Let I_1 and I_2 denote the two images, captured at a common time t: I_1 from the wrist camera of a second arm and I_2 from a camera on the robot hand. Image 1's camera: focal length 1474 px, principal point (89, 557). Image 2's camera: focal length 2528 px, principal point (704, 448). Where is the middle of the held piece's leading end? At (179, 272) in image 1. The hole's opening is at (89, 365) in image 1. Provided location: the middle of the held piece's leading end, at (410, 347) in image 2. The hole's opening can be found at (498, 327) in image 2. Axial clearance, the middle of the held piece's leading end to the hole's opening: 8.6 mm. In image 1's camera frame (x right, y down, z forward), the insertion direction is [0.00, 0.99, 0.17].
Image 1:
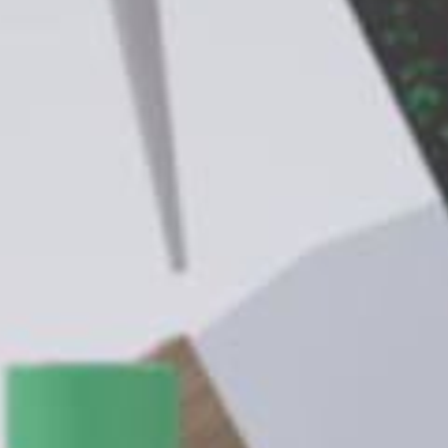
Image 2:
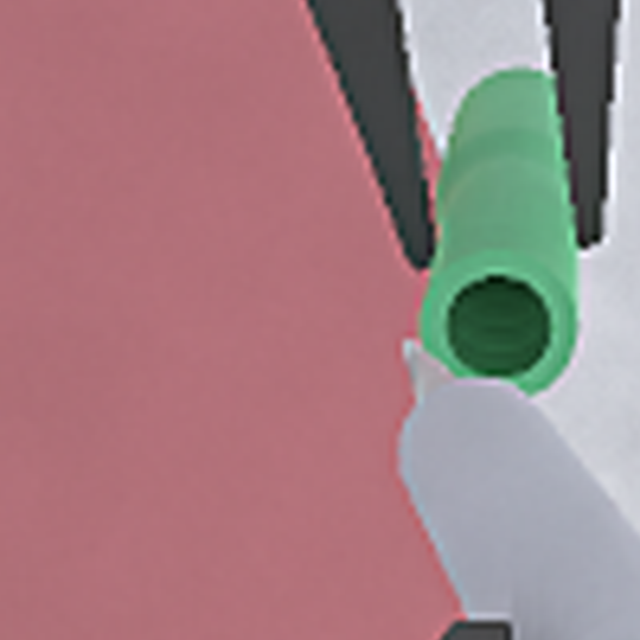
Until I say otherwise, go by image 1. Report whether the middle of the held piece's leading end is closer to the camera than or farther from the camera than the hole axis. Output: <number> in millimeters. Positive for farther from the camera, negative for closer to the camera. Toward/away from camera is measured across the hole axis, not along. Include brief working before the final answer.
Image 1: leading end at (179, 272), hole at (89, 365)
Image 2: leading end at (410, 347), hole at (498, 327)
Let g be the gap along the axis, d the offset away from image 1's camera, and s the offset to the right in image 1
s ≈ 8.4 mm
In image 1 it looks 8.5 mm out along the axis: 1.0 g + 0.04 d = 8.5
In image 2 it looks 3.0 mm out along the axis: 0.26 g + 0.94 d + 0.23 s = 3.0
Solving: g = 8.5 mm, d = -1.2 mm
=> -1.2
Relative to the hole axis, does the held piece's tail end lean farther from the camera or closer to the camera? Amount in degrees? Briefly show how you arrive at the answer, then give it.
If it were straight, the held piece would be seen about 91° from end-on
It's seen about 87° from end-on
Its tail end leans 91 - 87 = 4° closer to the camera, so its leading end points farther from the camera
=> Closer, 4°
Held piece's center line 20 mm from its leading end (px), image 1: (142, 48)
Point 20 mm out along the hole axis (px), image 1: (89, 146)
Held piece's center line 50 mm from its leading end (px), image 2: (477, 454)
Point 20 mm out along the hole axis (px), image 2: (492, 381)
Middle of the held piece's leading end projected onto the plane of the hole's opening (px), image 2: (415, 325)
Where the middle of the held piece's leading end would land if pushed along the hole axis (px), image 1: (178, 365)
